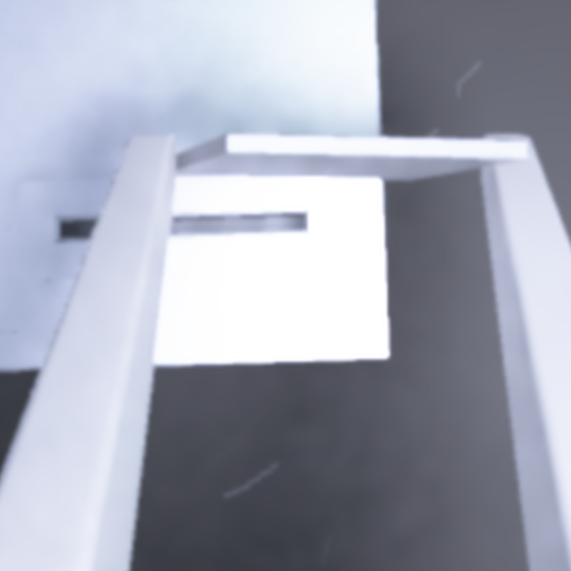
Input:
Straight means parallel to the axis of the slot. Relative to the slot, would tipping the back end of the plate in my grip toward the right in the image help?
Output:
No
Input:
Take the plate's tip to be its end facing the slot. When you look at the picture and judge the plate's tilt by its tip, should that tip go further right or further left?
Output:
The tip should go further right.
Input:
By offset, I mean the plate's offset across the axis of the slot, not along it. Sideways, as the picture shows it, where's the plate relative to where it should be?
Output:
Too far right
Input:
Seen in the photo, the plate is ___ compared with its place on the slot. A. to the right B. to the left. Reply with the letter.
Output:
A
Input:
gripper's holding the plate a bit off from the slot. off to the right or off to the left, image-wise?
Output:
to the right
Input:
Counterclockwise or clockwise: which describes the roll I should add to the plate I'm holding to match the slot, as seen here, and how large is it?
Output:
Counterclockwise, 2°.
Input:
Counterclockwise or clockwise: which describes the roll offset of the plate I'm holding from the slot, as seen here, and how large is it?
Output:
Clockwise, 2°.
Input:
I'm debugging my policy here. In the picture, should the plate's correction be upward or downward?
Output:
Downward
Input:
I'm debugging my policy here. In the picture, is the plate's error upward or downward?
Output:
Upward
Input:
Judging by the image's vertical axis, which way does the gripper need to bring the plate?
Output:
Down
